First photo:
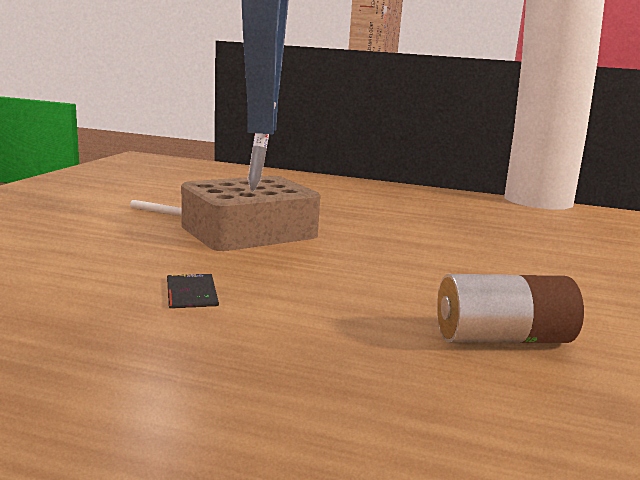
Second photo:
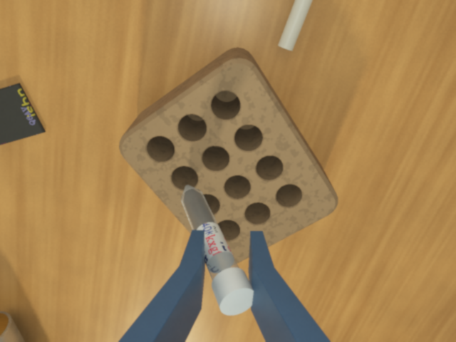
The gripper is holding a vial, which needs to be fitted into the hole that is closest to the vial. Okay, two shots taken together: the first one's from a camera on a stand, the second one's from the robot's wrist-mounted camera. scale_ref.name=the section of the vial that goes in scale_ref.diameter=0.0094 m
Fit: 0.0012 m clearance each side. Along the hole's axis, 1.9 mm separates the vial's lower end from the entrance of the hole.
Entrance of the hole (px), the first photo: [247, 194]
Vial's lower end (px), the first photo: [252, 191]
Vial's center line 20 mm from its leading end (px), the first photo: [257, 163]
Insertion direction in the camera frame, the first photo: [-0.06, 0.95, 0.31]
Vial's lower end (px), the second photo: [187, 187]
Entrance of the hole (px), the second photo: [184, 178]
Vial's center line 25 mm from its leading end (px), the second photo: [203, 222]
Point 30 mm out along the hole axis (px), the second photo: [175, 216]
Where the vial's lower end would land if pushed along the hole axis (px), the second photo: [187, 185]
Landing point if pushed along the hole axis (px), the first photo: [252, 194]

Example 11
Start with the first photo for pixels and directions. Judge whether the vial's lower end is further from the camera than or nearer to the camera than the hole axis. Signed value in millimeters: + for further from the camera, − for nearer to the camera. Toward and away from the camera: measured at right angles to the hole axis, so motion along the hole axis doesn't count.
0.9

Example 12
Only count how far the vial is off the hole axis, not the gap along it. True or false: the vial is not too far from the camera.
False

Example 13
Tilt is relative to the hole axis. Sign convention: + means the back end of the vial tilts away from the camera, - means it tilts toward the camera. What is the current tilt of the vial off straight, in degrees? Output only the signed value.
+18.7
